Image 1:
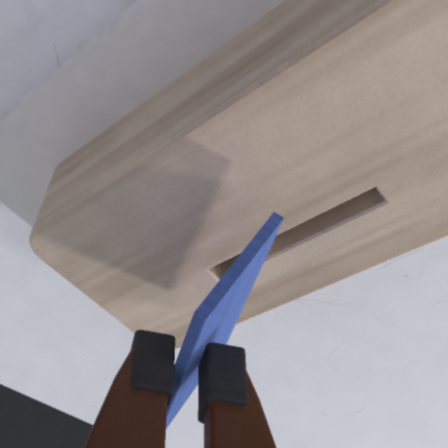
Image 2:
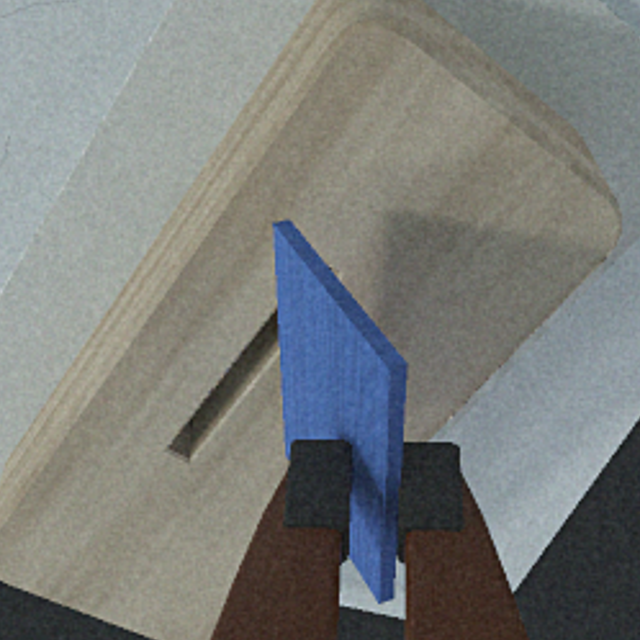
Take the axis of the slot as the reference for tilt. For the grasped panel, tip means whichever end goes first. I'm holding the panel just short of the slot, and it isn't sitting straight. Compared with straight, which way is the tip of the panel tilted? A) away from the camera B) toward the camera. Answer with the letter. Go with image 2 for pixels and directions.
B
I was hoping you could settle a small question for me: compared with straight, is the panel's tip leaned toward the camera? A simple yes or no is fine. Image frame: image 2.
Yes
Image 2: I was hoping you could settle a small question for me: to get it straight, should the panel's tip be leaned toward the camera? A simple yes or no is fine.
No
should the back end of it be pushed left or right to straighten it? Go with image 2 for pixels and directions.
left
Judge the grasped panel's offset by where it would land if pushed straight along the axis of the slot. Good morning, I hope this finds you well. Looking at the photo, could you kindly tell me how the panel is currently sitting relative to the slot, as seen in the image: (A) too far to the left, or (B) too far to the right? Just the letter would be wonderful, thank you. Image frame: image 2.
B
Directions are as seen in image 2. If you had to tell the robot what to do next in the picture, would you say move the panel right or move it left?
I'd say move it left.
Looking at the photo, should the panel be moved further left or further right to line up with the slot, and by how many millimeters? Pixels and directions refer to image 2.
Further left, 6.4 mm
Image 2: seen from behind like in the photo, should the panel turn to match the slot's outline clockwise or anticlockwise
clockwise
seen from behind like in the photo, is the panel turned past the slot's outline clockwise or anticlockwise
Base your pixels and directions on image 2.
anticlockwise
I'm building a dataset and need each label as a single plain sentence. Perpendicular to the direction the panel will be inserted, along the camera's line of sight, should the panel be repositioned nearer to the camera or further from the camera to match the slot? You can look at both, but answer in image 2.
It should be repositioned further from the camera.
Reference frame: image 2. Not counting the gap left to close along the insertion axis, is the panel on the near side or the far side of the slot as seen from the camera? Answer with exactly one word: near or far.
near
